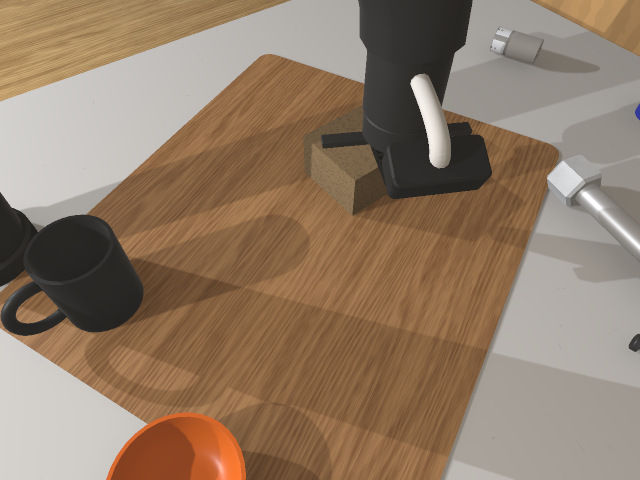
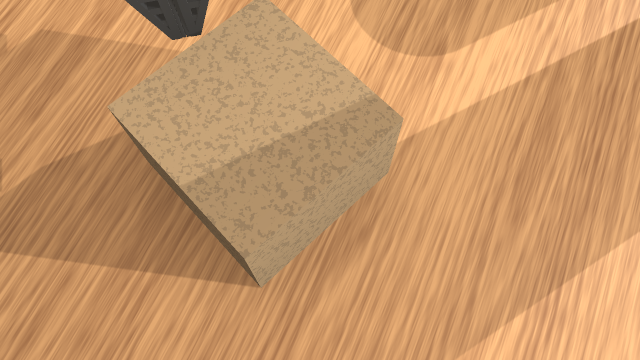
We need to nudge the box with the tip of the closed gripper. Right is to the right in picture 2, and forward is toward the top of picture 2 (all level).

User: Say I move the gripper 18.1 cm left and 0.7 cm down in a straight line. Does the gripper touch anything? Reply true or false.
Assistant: false
